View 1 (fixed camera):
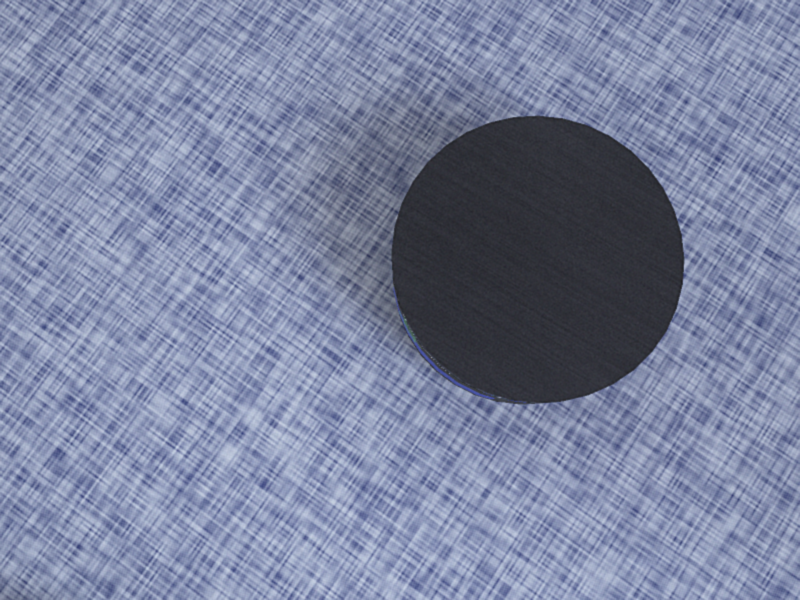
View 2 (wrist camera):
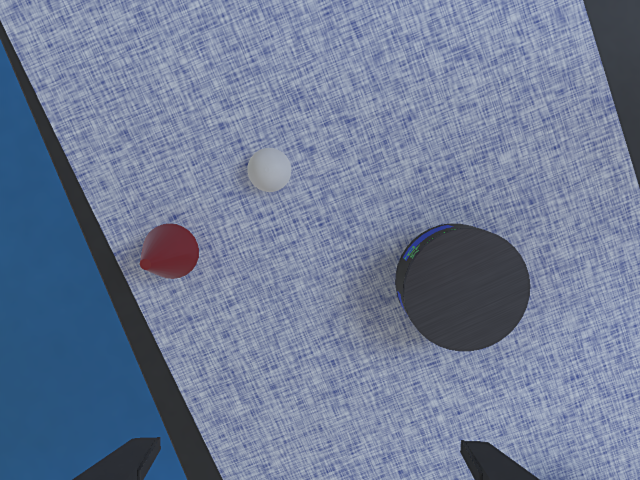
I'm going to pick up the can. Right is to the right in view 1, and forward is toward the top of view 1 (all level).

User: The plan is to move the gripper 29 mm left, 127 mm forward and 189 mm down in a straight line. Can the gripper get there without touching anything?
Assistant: Yes
